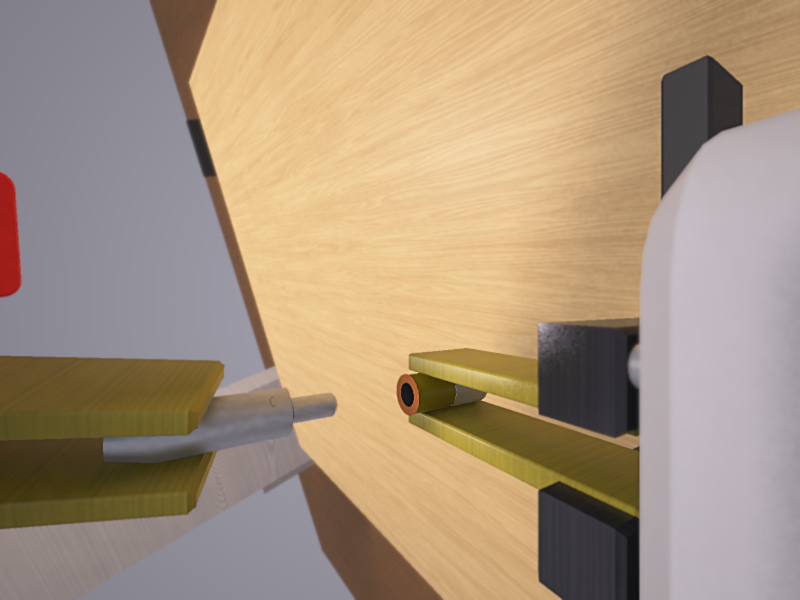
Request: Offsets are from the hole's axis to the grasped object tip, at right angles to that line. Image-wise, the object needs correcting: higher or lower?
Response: Lower

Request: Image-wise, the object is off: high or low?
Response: High

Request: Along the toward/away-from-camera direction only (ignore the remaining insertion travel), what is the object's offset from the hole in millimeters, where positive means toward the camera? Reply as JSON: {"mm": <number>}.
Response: {"mm": -2.4}

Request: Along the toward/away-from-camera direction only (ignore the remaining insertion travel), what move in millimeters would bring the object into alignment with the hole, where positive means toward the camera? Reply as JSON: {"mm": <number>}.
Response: {"mm": 2.4}
